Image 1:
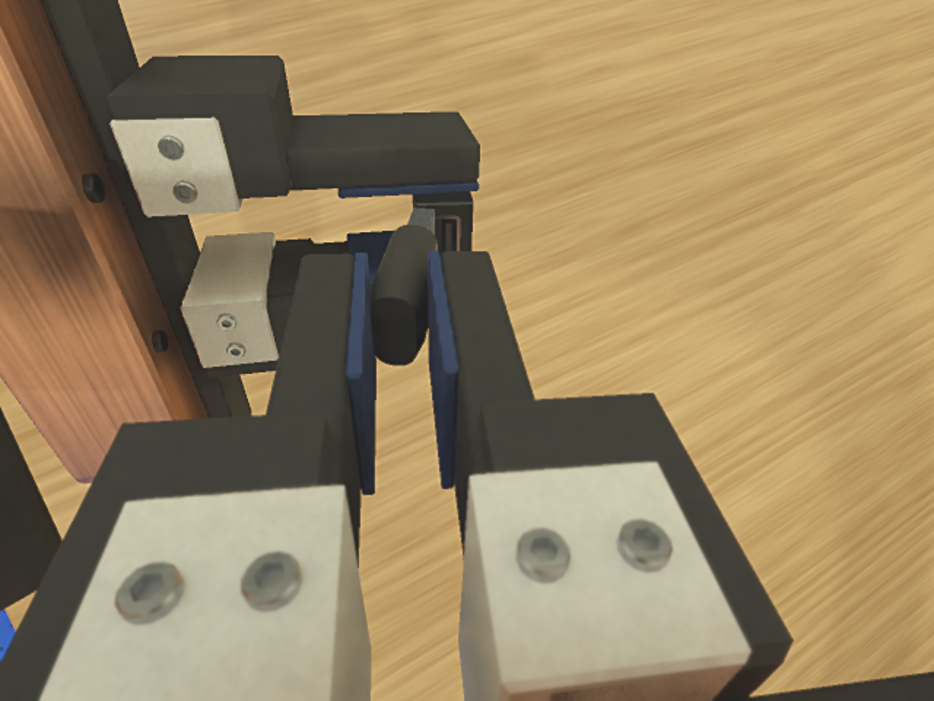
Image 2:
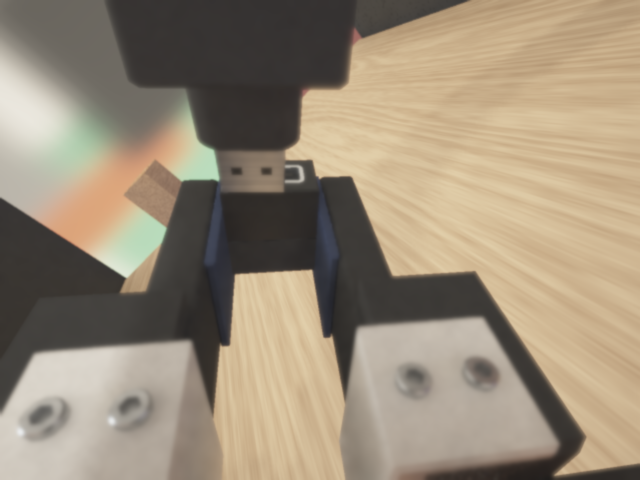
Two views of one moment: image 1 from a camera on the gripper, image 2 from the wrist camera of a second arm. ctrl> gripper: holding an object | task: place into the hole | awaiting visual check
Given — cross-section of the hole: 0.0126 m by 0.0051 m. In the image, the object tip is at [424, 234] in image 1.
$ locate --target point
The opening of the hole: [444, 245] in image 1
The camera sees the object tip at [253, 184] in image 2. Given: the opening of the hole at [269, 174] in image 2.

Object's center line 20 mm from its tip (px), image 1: [408, 286]
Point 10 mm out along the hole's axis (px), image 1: [449, 269]
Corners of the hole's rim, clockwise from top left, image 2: [239, 168], [298, 167], [300, 180], [238, 182]
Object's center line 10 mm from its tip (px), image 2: [250, 144]
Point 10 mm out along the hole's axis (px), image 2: [267, 129]
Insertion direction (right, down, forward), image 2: [-0.06, 0.73, 0.68]
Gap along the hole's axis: 0.6 mm
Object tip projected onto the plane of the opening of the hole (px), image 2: [253, 187]
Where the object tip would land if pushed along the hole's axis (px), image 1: [424, 233]

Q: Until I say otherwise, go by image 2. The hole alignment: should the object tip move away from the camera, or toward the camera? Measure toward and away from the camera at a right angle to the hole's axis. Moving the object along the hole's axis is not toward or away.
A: Away

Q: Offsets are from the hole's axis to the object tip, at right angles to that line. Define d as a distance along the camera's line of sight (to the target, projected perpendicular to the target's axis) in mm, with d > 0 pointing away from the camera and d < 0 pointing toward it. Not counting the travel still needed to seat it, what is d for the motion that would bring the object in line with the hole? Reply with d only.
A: 4.4

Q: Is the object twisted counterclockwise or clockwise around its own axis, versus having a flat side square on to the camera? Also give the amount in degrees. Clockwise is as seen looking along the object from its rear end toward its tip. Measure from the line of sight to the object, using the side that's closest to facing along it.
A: 4° clockwise

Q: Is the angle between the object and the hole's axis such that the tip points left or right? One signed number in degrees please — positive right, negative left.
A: 0

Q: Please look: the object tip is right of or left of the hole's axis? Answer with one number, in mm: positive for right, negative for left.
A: -3.3

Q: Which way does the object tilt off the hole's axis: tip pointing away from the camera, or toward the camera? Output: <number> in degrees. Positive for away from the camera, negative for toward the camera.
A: +12

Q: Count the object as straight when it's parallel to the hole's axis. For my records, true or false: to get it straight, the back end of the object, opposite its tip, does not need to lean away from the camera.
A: False

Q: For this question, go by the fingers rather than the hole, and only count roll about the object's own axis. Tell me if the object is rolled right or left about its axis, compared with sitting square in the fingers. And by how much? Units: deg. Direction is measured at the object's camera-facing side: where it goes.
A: 0°
